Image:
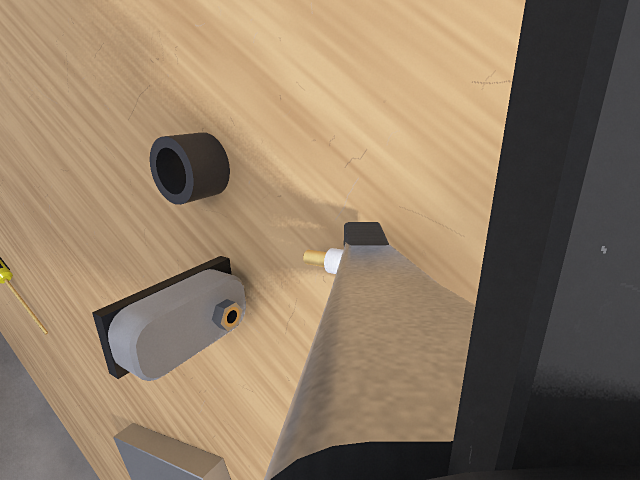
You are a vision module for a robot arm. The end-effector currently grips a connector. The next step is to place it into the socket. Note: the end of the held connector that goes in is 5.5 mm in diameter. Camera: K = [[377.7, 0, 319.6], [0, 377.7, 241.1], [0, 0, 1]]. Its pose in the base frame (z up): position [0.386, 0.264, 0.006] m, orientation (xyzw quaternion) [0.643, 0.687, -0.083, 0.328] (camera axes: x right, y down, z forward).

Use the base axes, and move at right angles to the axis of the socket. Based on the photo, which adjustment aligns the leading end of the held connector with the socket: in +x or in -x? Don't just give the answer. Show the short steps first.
Move down in the image ≈ 31.8 mm, along [0.82, 0.00, 0.58]
Move away from the camera ≈ 13.7 mm, along [0.58, 0.00, -0.82]
x: 31.8 × 0.82 + 13.7 × 0.58 = 34.0 mm
Final answer: +x
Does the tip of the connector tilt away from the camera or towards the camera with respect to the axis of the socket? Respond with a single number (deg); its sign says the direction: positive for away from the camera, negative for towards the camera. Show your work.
If it were straight, the connector would be seen about 56° from end-on
It's seen about 55° from end-on
Its back end leans 56 - 55 = 1° towards the camera, so its tip points away from the camera
Final answer: 1
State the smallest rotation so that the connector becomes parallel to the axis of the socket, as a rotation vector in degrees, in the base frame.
[1, 0, -3]
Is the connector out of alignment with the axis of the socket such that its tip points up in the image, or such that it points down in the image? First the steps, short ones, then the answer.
Tip at x=306, y=256
10 mm back along its center line: x=328, y=260
If it were straight, that would be at x=328, y=261
The difference has a component of 1.5 px up in the image
At about 2.77 px/mm, that's 1.5 / 2.77 = 0.5 mm
Its back end leans asin(0.5 / 10) = 3° that way, so its tip points down in the image
Final answer: down
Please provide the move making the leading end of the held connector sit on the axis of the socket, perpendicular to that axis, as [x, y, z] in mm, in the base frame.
[33.9, -0.2, 7.1]
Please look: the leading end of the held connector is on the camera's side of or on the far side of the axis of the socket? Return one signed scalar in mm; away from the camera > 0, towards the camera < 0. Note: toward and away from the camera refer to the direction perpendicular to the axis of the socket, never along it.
-13.7
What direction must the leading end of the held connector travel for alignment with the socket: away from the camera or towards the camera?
away
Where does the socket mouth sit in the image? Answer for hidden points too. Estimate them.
x=231, y=316
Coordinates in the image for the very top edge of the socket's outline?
x=234, y=310
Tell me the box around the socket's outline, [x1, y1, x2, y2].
[226, 310, 237, 323]
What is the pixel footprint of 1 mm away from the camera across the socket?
1.5
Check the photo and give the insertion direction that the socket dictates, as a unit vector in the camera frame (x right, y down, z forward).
[-0.83, -0.16, 0.53]
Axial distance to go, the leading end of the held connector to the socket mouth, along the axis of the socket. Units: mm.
37.6 mm
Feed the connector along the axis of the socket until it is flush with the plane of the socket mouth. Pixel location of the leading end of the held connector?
x=234, y=240
